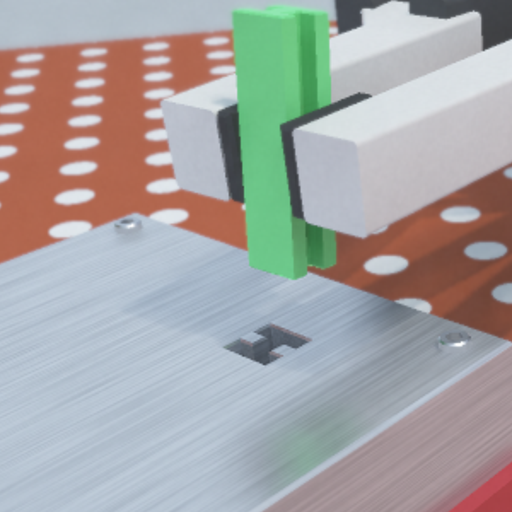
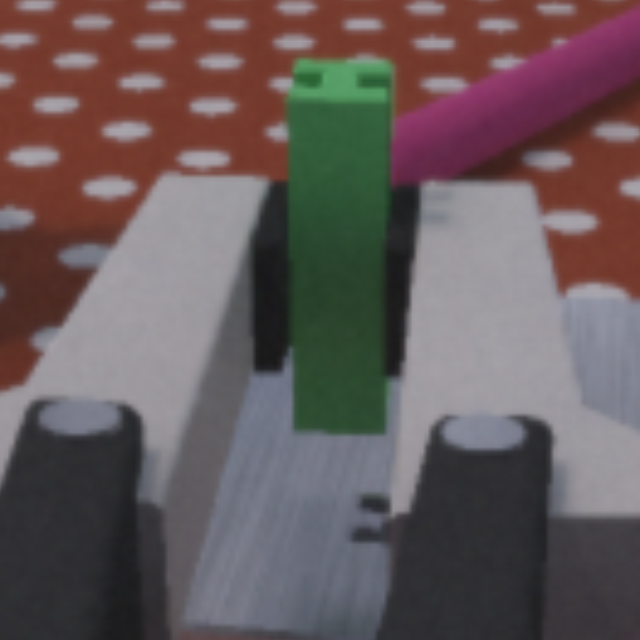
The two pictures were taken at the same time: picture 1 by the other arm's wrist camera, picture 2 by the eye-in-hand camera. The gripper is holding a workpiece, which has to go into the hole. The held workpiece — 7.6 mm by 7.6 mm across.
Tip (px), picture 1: (293, 266)
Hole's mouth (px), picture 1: (267, 343)
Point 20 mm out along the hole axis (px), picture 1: (244, 199)
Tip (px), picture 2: (343, 410)
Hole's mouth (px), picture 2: (400, 519)
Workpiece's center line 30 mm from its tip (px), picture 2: (340, 82)
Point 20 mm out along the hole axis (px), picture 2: (404, 312)
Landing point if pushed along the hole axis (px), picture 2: (343, 527)
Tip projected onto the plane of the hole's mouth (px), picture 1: (304, 347)
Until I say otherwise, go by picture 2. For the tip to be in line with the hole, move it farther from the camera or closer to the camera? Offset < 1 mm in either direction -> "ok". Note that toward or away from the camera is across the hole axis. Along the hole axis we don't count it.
Farther
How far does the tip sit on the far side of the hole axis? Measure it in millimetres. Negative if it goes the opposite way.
-1.5
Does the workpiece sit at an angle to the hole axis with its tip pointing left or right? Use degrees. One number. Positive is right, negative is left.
0
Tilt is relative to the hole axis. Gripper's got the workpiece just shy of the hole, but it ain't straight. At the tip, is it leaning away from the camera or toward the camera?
Away
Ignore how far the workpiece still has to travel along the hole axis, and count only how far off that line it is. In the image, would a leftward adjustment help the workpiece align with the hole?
No
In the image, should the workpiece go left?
No
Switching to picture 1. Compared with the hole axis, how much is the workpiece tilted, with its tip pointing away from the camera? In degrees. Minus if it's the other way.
-4
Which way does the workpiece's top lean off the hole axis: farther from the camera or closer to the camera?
Farther
